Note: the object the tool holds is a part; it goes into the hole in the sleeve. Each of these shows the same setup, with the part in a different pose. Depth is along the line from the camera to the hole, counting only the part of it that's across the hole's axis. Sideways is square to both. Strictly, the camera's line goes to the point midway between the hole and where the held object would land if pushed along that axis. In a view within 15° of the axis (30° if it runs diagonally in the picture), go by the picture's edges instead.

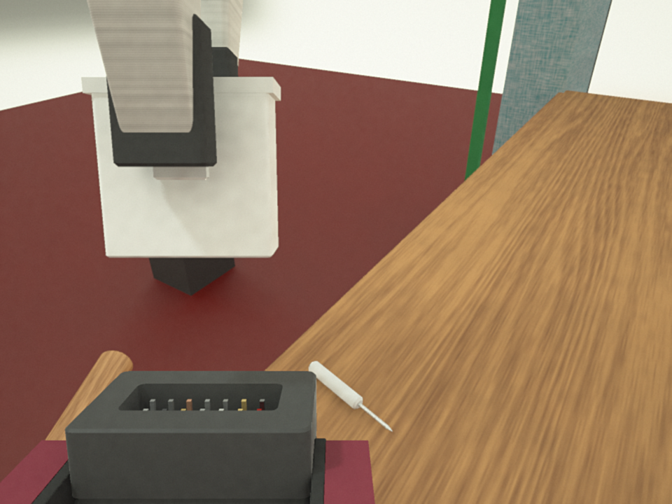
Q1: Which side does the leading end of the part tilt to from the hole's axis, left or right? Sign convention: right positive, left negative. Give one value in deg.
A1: 0
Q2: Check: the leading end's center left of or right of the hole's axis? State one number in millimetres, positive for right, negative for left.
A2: 0.0
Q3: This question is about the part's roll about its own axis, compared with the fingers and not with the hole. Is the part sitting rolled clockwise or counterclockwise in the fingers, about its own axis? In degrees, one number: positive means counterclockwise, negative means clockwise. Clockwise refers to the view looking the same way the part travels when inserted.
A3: 0
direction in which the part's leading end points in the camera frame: [0.00, 0.98, 0.19]
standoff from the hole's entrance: 23.6 mm

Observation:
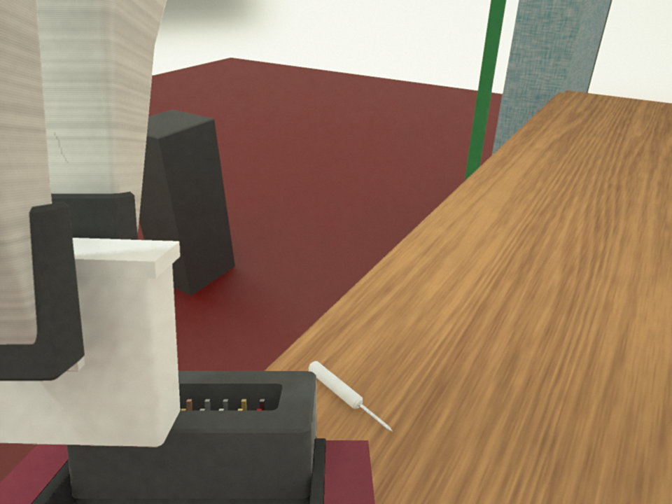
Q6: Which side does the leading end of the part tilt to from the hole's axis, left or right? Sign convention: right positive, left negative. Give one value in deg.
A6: 0
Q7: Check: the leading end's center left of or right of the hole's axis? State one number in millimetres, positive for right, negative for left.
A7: -16.8
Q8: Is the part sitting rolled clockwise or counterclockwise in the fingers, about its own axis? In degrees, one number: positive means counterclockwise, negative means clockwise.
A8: 0
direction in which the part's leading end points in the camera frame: [-0.04, 0.96, 0.27]
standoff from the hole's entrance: 2.6 mm

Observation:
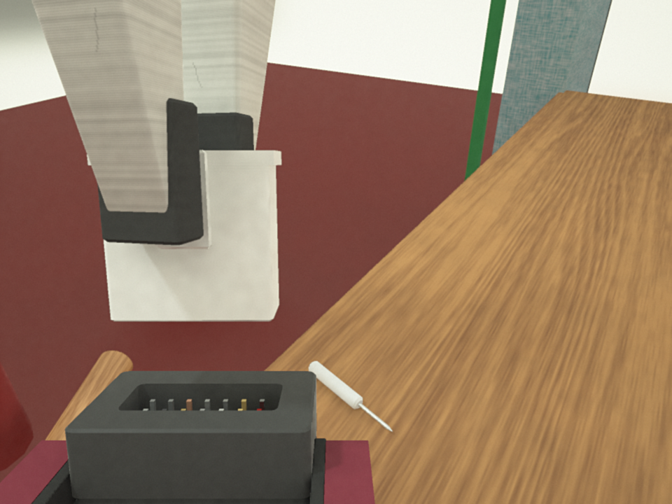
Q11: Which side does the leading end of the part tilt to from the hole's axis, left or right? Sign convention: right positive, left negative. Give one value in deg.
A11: 0
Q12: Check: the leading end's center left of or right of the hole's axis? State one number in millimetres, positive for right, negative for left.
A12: -0.1
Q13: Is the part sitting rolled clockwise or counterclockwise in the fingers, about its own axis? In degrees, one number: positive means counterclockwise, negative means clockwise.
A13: 14
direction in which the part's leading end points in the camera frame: [0.00, 0.98, 0.19]
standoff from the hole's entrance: 14.0 mm

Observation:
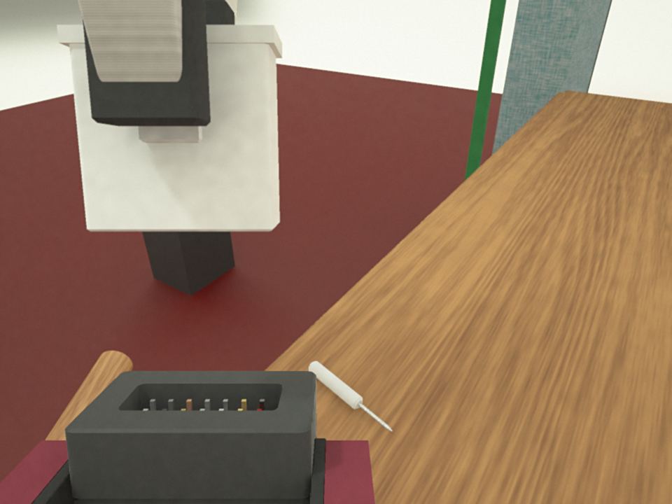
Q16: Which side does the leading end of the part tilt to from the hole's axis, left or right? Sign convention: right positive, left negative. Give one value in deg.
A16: 0
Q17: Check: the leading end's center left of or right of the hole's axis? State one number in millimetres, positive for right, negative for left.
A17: -0.9
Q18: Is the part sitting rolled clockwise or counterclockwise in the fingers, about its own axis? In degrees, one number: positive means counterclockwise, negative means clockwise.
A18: 0
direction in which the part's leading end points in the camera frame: [0.00, 0.98, 0.19]
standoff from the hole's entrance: 28.3 mm

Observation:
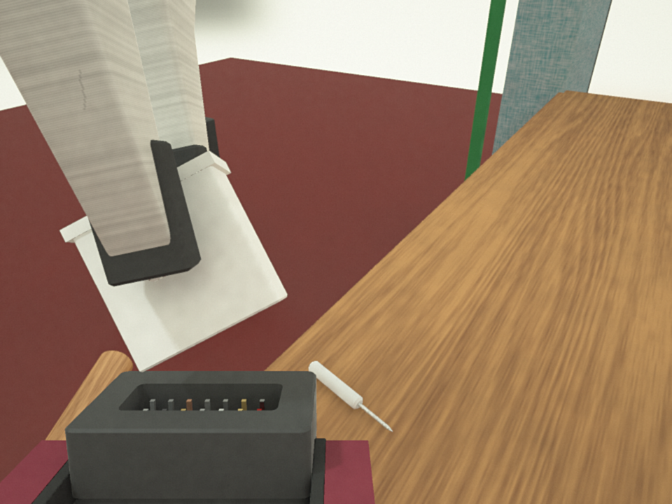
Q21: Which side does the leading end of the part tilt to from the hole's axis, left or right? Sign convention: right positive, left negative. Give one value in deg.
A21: 23
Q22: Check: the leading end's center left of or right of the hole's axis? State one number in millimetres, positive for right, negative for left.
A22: 2.5
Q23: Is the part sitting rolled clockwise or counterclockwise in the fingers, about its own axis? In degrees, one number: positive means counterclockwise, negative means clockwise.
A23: 3
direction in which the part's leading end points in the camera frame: [0.46, 0.89, -0.02]
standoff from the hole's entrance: 10.6 mm

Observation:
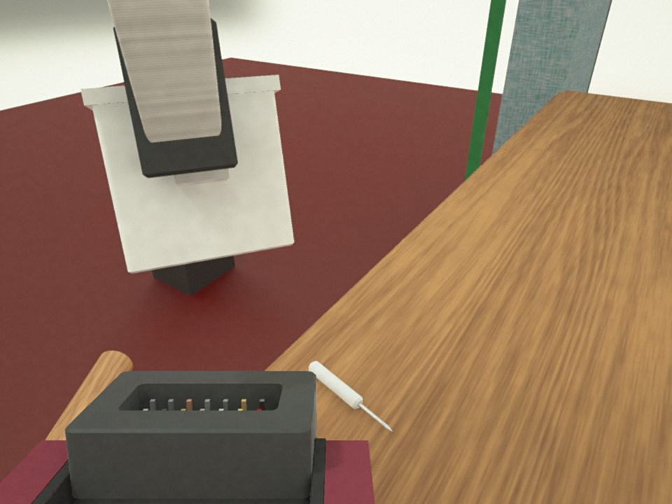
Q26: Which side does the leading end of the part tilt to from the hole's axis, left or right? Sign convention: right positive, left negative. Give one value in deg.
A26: 7
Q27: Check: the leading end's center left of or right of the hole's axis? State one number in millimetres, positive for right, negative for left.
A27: 2.5
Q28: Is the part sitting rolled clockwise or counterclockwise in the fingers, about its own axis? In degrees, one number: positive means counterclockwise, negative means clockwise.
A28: 5
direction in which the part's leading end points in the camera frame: [0.11, 0.97, 0.23]
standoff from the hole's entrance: 23.2 mm

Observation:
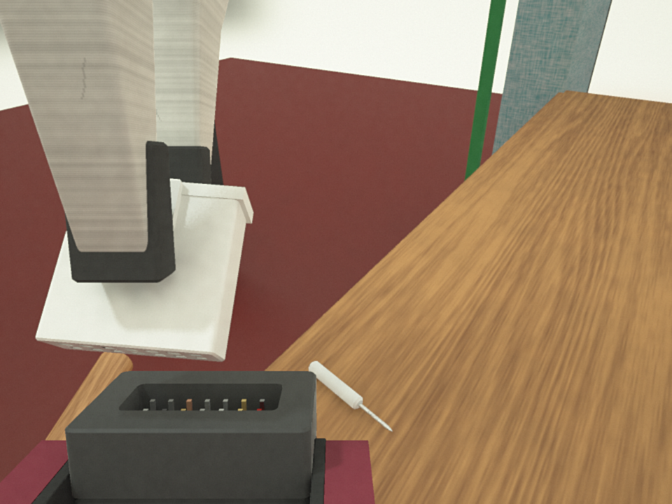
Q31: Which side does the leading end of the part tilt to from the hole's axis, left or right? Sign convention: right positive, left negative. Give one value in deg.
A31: -14
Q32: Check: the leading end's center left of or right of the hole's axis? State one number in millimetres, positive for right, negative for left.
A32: -9.4
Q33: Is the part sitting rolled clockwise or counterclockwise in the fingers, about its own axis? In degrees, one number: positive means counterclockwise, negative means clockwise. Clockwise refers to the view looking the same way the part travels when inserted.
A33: -1
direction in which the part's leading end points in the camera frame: [-0.08, 0.94, -0.34]
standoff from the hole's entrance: 10.9 mm

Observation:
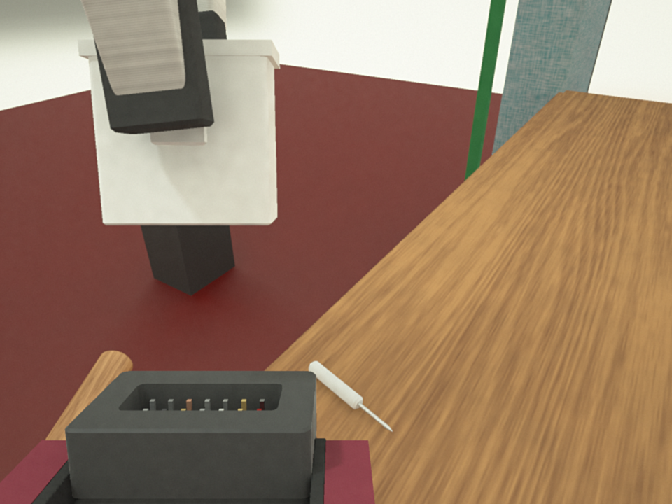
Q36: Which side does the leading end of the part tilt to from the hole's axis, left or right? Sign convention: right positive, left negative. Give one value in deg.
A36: 0
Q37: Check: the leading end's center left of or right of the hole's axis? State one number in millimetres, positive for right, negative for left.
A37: 0.0
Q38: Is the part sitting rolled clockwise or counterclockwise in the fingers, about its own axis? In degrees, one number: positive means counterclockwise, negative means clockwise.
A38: 0
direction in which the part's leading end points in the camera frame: [0.00, 0.98, 0.19]
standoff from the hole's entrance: 28.2 mm
